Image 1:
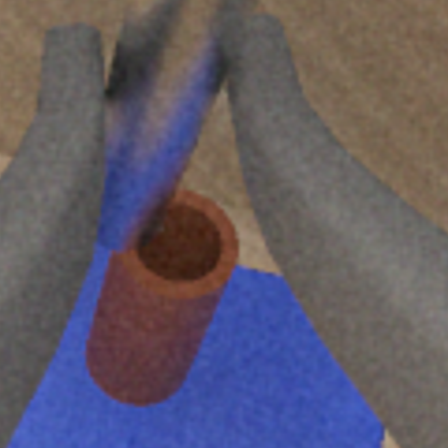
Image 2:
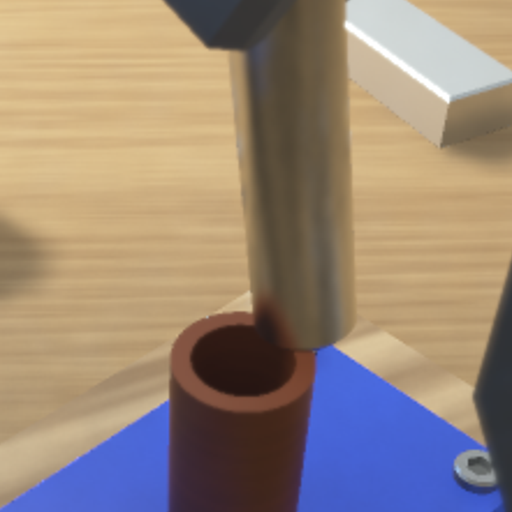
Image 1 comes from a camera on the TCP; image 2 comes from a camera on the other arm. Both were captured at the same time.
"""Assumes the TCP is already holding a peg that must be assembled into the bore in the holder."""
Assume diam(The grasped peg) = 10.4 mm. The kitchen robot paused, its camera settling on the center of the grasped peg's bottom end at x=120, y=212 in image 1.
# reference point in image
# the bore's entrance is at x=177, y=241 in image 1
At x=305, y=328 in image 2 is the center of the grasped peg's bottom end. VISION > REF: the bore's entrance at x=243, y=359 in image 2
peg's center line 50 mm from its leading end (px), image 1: x=185, y=15
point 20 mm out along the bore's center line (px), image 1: x=209, y=151
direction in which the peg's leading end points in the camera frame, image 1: [-0.14, 0.42, 0.90]
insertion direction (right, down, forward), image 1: [-0.16, 0.58, 0.80]
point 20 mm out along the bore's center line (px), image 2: x=255, y=197
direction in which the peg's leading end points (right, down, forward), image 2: [0.13, 0.82, 0.56]
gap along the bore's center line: 1 mm
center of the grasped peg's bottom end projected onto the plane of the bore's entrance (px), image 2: x=304, y=334
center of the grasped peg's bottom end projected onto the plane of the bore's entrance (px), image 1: x=119, y=216
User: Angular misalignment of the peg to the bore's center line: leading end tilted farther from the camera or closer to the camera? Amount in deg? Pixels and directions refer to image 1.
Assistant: farther, 10°
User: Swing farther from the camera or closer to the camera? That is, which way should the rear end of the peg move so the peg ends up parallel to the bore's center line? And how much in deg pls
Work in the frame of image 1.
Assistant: farther, 10°
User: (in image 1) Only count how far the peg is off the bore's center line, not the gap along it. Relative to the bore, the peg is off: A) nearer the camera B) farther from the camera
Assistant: B
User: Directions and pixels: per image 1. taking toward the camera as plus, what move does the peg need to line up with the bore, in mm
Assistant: +1 mm
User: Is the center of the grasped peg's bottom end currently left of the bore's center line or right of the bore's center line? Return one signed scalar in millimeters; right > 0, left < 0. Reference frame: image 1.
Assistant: -7
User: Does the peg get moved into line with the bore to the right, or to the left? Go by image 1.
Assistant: right
